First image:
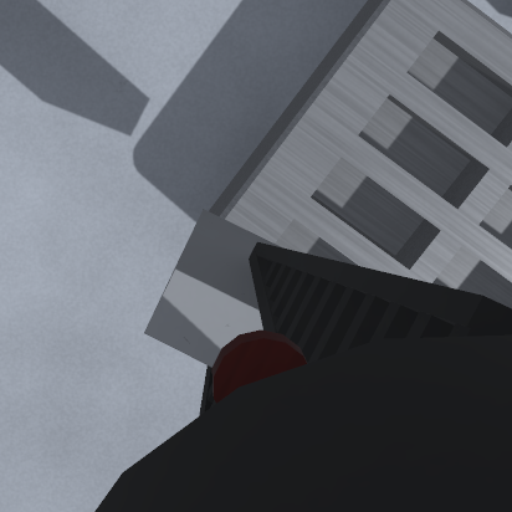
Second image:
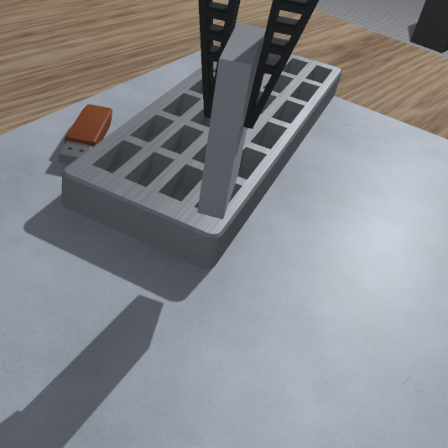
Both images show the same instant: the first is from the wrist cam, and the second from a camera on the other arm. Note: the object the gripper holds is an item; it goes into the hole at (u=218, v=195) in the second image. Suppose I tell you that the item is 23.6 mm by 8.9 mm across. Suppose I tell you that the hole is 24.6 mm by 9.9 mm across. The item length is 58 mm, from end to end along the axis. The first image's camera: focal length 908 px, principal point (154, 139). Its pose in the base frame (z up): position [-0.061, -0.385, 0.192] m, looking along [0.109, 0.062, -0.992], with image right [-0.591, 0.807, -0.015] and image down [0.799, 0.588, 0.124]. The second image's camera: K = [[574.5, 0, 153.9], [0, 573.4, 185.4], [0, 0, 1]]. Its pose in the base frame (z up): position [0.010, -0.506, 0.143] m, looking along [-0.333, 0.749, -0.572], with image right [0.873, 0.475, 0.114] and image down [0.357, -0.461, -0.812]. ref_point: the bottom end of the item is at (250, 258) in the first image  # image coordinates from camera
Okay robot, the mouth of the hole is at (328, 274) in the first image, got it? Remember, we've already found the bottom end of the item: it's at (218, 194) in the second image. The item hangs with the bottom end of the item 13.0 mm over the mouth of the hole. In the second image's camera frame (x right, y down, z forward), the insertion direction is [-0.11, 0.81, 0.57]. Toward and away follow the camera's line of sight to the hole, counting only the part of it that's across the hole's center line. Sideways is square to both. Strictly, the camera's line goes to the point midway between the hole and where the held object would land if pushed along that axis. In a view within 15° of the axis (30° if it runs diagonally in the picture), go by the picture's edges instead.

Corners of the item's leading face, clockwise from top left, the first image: (203, 208), (320, 265), (298, 309), (182, 251)
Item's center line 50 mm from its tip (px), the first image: (248, 328)
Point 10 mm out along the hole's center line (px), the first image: (337, 289)
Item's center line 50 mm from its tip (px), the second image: (239, 66)
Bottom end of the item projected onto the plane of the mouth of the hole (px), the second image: (211, 223)
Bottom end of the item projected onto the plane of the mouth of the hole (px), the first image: (244, 242)

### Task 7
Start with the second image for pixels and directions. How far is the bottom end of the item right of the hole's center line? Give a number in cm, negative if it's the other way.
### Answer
-0.04

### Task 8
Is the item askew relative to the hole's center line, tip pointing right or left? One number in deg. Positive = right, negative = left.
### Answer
2.1

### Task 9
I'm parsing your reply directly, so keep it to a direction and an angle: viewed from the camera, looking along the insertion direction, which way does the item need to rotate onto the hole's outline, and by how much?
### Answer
clockwise 11.1°

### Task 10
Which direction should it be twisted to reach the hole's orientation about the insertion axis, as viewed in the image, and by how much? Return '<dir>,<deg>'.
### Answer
clockwise,11.1

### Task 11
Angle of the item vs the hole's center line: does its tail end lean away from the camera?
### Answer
No

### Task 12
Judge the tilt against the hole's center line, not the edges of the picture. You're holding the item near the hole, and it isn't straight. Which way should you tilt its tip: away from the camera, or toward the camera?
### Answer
toward

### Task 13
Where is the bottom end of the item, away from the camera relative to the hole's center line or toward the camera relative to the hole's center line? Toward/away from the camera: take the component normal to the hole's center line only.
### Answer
Toward

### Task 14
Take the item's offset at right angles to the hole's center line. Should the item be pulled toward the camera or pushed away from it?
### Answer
pushed
